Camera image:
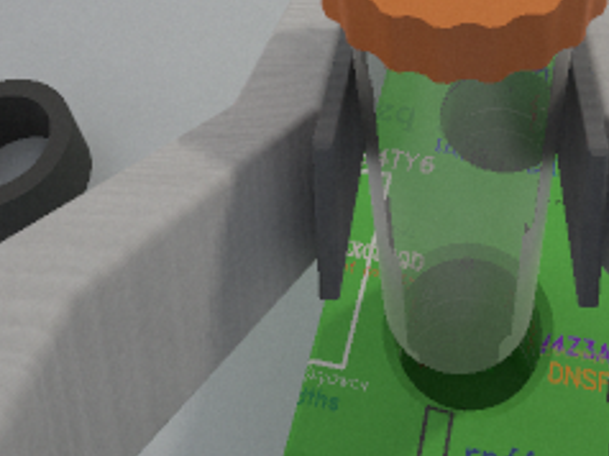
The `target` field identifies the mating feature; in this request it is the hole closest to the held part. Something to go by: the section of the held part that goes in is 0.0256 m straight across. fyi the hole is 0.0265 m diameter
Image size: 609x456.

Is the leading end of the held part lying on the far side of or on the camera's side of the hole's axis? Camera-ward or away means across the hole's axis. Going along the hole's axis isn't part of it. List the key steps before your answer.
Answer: Tip at (458, 296), hole at (468, 325)
Gap along the axis ≈ 9.2 mm
Pushed straight in, it lands at (458, 318)
Its miss has a component of 7.2 px away from the camera
Scale that way ≈ 5.77 px/mm
Offset = 7.2 / 5.77 = 1.2 mm
Final answer: far side
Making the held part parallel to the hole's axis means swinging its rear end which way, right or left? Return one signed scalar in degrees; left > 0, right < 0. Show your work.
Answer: Tip at (458, 296)
50 mm back along its center line: (460, 145)
If it were straight, that would be at (459, 142)
The difference has a component of 0.4 px right
At about 7.38 px/mm, that's 0.4 / 7.38 = 0.1 mm
Its rear end leans asin(0.1 / 50) = 0° that way
Final answer: 0
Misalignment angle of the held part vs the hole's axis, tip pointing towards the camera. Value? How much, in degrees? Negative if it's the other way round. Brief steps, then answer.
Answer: Tip at (458, 296)
50 mm back along its center line: (460, 145)
If it were straight, that would be at (459, 142)
The difference has a component of 3.4 px towards the camera
At about 6.59 px/mm, that's 3.4 / 6.59 = 0.5 mm
Its rear end leans asin(0.5 / 50) = 1° that way, so its tip points away from the camera
Final answer: -1
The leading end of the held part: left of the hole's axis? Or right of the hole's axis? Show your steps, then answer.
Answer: Tip at (458, 296), hole at (468, 325)
Gap along the axis ≈ 9.2 mm
Pushed straight in, it lands at (458, 318)
Its miss has a component of 10.4 px left
Scale that way ≈ 5.63 px/mm
Offset = 10.4 / 5.63 = 1.8 mm
Final answer: left
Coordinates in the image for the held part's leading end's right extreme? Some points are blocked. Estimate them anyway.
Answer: (525, 299)
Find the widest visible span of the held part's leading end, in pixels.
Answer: 136 px
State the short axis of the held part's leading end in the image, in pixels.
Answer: 133 px
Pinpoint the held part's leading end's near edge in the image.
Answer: (456, 367)
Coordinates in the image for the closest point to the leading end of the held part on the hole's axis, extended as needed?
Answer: (468, 304)
